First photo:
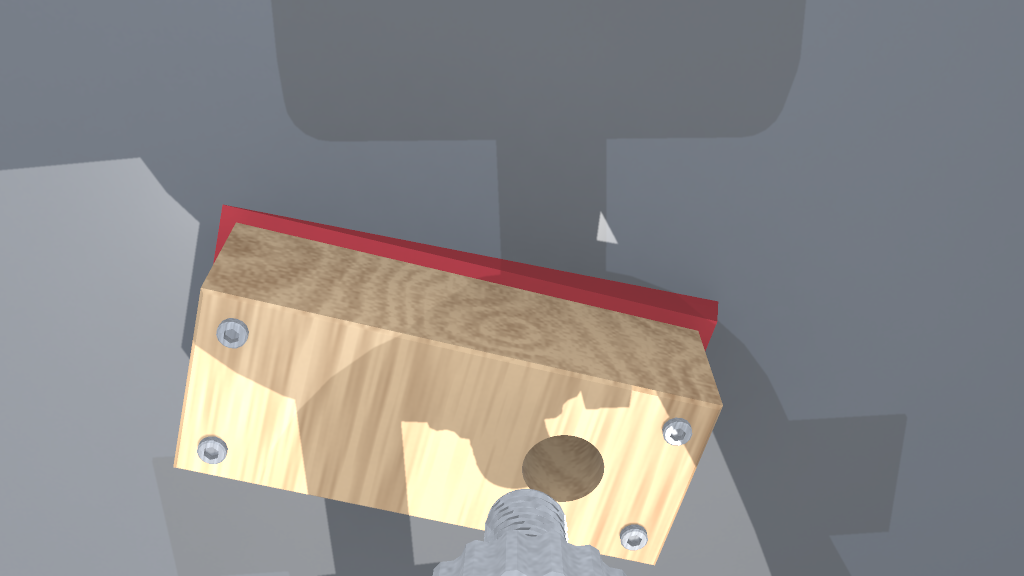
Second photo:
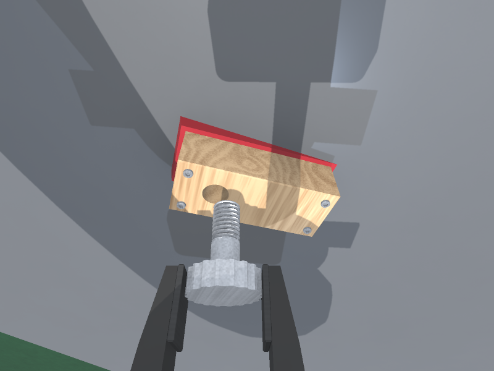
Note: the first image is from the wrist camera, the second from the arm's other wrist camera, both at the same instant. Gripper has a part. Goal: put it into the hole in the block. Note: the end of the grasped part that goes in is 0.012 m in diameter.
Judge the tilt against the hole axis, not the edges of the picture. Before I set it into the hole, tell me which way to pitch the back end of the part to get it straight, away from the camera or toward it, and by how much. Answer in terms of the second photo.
Toward the camera by 13°

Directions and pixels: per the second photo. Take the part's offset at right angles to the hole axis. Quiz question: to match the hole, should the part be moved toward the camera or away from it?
Away from it

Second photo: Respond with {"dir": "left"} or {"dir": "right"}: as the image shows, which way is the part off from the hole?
{"dir": "right"}

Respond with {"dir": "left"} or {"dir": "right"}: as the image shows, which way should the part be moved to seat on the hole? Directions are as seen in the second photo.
{"dir": "left"}

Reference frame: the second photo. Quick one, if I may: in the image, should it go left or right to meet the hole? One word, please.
left

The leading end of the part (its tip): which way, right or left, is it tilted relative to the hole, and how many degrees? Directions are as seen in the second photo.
Left, 2°
